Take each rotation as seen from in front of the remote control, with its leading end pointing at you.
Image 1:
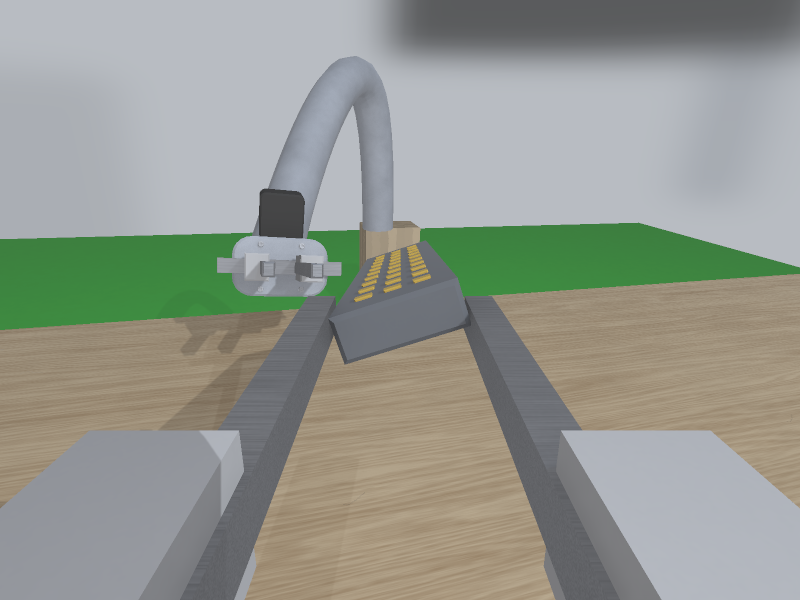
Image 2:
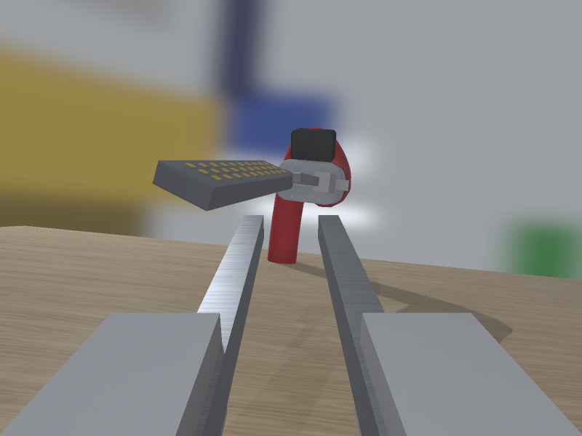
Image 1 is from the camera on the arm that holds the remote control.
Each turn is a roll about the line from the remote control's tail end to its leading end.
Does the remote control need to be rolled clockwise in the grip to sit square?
no
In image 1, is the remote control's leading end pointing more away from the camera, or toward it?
away
